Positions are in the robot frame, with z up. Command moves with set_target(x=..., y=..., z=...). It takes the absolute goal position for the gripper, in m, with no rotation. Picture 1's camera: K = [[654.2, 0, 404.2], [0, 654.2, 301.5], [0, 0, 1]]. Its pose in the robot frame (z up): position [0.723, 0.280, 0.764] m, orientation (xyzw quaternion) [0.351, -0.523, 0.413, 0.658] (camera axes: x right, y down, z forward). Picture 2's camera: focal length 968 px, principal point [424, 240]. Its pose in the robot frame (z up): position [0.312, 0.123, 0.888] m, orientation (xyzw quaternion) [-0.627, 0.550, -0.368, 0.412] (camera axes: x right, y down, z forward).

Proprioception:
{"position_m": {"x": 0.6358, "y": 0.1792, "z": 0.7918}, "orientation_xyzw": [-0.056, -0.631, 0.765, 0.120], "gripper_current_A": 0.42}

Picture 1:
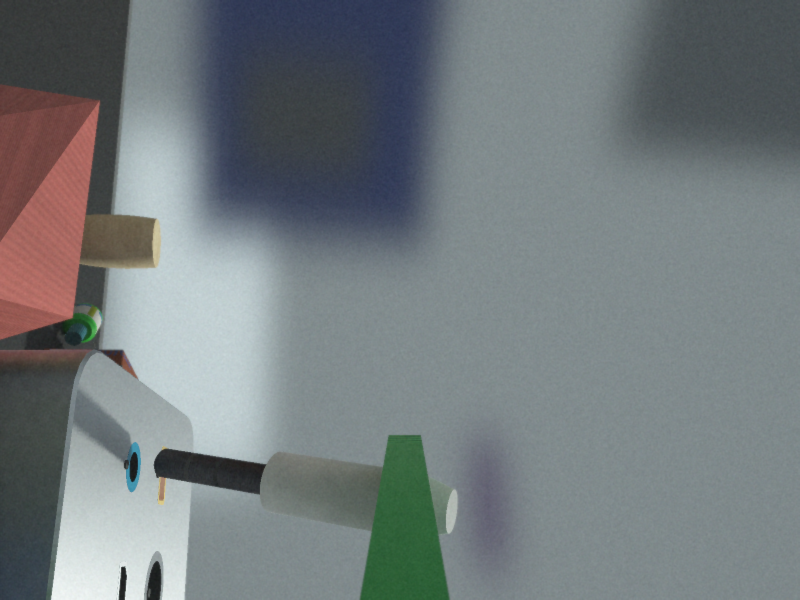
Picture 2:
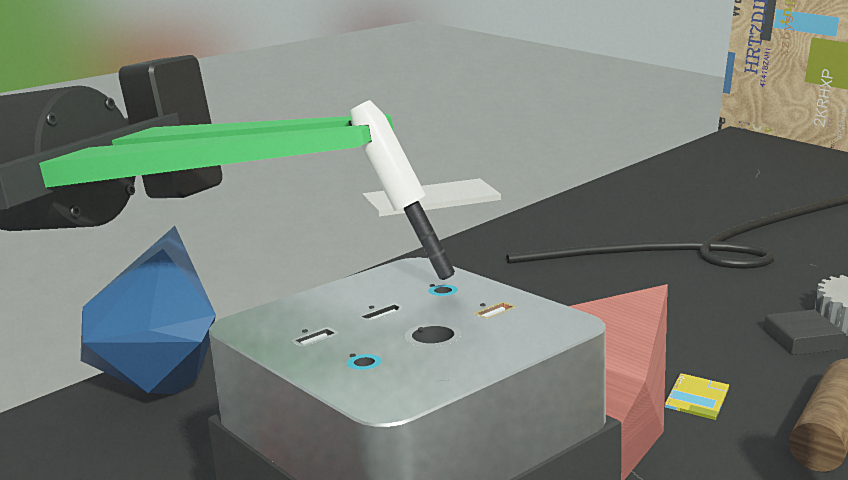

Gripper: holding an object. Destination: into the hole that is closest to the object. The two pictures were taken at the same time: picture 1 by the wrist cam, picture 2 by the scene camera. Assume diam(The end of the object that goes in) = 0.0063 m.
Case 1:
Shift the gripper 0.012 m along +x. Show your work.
Now at {"x": 0.6358, "y": 0.1792, "z": 0.7918}
Move by {"x": 0.0120, "y": 0.0000, "z": 0.0000}
x: 0.6358 + 0.0120 = 0.6478
y: 0.1792 + 0.0000 = 0.1792
z: 0.7918 + 0.0000 = 0.7918
Answer: set_target(x=0.6478, y=0.1792, z=0.7918)
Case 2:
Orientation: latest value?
[-0.056, -0.631, 0.765, 0.120]
